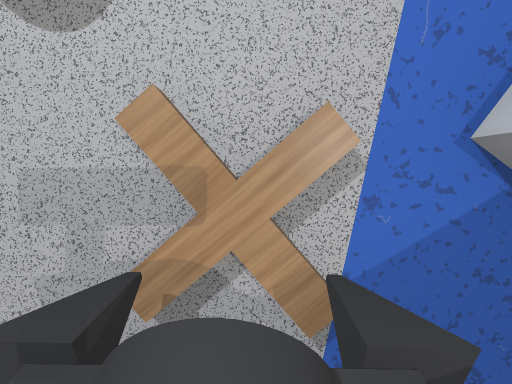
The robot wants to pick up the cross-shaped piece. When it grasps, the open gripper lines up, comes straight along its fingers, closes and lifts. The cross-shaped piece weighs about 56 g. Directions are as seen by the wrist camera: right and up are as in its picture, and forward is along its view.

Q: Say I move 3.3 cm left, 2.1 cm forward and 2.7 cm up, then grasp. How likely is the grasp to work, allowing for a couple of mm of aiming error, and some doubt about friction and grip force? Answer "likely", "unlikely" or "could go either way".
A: unlikely
